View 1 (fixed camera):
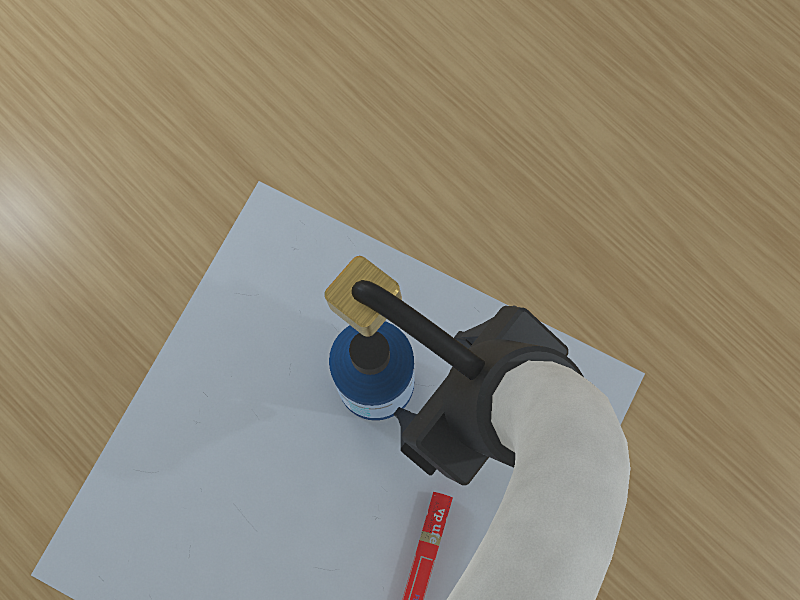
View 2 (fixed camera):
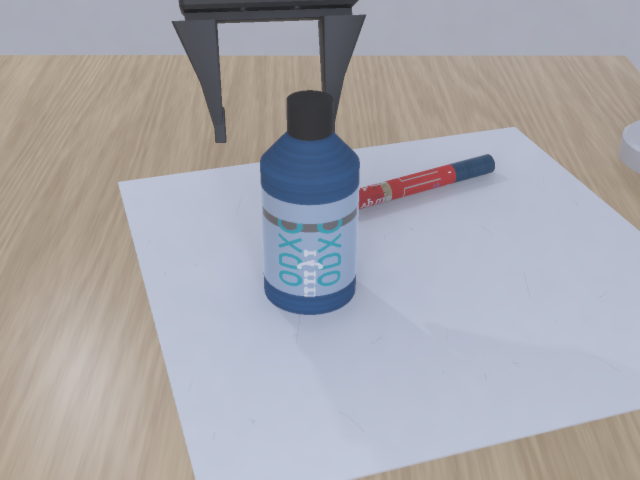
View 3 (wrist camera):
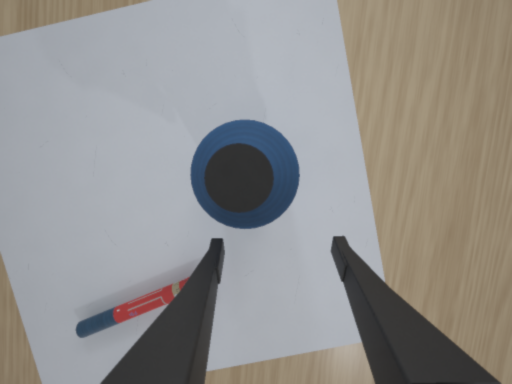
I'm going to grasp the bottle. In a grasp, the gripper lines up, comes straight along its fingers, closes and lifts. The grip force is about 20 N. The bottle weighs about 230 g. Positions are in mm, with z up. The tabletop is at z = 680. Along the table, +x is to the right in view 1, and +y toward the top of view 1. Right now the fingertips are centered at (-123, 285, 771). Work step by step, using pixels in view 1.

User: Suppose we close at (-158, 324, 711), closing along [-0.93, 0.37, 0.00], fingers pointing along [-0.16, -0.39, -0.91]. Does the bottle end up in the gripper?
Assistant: Open fingertips: (348, 327) and (423, 357)
Their height above the table: 31 mm
Way in: clear.
The fingers overlap it by 18 mm from their tips.
They meet a corner or a slope.
That's too steep for friction to hold.
Answer: No
